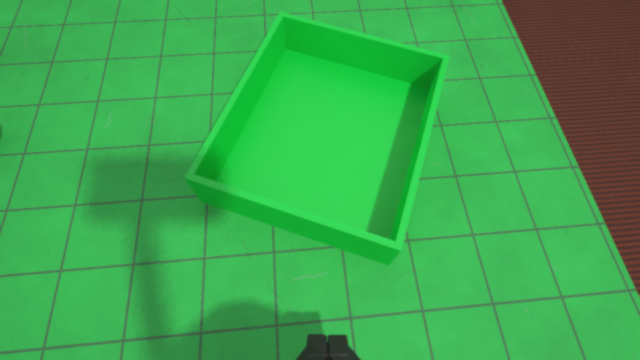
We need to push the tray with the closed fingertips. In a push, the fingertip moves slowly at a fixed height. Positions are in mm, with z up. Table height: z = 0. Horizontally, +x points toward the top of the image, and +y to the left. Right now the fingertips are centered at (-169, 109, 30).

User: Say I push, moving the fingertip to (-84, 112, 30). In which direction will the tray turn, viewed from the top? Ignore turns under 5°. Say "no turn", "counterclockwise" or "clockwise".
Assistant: no turn

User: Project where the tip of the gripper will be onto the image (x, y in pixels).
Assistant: (321, 186)

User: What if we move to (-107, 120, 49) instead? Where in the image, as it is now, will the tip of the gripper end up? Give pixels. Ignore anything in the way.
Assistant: (305, 210)
